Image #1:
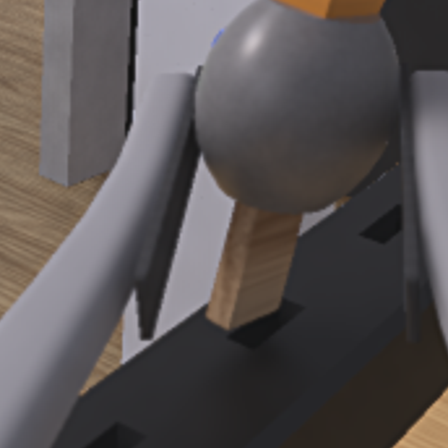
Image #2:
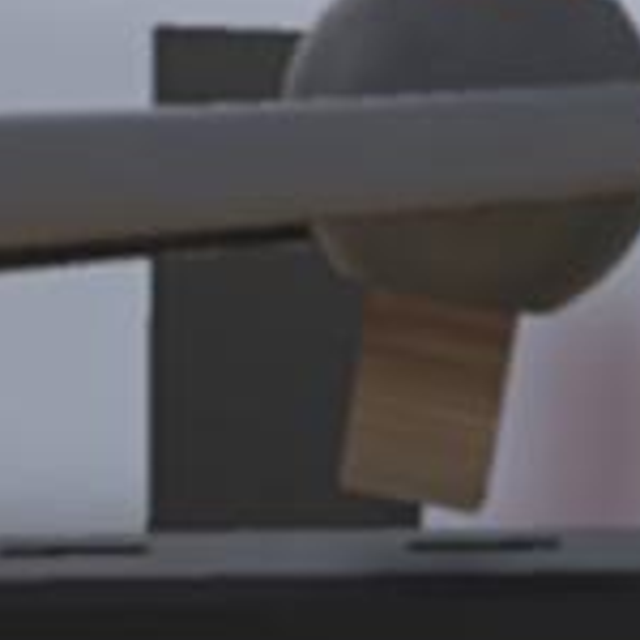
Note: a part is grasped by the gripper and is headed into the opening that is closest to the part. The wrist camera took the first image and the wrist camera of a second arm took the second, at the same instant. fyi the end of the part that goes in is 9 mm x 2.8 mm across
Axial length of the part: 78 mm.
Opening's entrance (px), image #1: (266, 322)
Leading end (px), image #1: (242, 314)
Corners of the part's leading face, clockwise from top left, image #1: (206, 318), (255, 298), (276, 310), (228, 330)
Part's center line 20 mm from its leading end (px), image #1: (292, 126)
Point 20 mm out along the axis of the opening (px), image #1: (274, 145)
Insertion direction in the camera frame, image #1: [-0.04, 0.96, 0.29]
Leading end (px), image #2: (412, 496)
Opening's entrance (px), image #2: (483, 545)
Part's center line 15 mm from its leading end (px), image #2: (453, 262)
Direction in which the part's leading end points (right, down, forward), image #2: [-0.20, 0.94, 0.27]
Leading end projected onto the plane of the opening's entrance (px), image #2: (414, 546)
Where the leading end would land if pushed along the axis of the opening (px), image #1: (241, 341)

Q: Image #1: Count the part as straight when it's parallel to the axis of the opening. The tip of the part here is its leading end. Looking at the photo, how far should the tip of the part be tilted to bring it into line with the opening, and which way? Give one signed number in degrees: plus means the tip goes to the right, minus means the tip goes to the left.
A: 12°

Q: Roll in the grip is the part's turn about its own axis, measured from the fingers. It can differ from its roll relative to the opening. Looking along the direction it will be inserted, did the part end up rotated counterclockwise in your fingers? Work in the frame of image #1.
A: No

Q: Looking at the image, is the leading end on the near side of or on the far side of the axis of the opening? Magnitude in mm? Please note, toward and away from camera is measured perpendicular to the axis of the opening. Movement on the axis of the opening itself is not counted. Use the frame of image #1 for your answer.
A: 3.6 mm to the near side

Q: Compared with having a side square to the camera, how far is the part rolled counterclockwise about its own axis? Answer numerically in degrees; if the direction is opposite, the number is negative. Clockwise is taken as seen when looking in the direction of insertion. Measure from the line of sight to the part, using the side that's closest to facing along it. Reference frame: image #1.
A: -29

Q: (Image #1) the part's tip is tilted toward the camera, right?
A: yes

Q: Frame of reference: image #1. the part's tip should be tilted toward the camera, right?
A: no

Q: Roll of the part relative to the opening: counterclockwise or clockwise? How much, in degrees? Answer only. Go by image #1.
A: 1° clockwise

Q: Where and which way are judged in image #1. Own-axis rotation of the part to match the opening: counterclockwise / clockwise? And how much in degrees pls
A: 1° counterclockwise

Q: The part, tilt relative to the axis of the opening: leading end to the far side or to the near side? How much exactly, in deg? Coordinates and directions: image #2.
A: 8° to the far side

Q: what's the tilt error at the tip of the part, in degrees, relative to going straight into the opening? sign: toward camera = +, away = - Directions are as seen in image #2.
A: -8°
